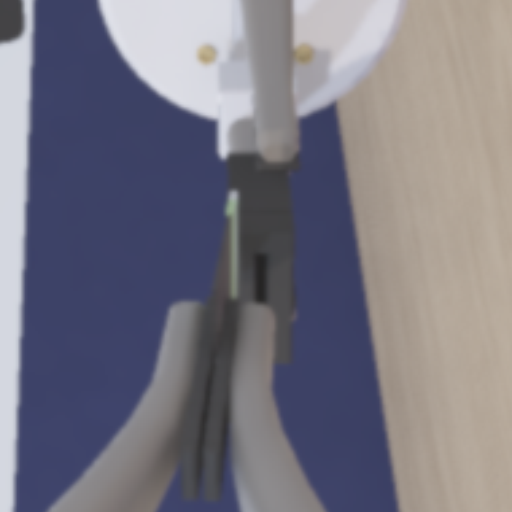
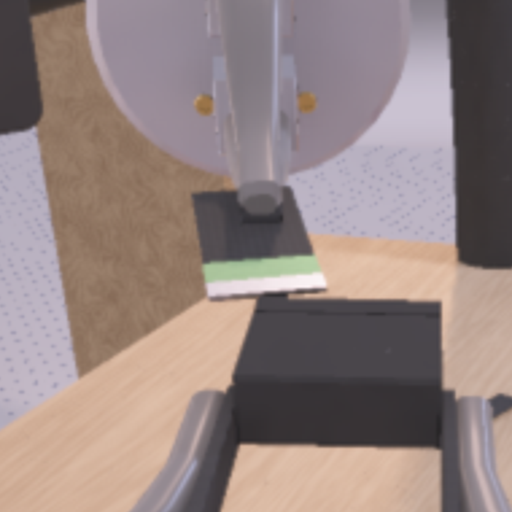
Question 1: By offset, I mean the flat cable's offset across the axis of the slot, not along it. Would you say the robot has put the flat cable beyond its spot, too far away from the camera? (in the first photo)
No

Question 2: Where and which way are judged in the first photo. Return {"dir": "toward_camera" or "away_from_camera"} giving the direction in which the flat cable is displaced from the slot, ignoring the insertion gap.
{"dir": "toward_camera"}

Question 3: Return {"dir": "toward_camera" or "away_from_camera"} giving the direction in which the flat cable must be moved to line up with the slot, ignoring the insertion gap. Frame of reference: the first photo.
{"dir": "away_from_camera"}

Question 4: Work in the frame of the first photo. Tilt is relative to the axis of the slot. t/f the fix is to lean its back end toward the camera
false

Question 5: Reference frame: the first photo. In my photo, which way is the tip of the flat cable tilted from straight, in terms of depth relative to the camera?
Away from the camera

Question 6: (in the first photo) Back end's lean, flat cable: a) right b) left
b

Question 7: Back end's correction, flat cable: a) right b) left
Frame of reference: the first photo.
a

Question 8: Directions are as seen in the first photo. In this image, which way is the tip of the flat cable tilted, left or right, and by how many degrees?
Right, 3.8 degrees

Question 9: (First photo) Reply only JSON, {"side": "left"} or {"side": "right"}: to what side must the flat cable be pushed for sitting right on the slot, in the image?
{"side": "right"}
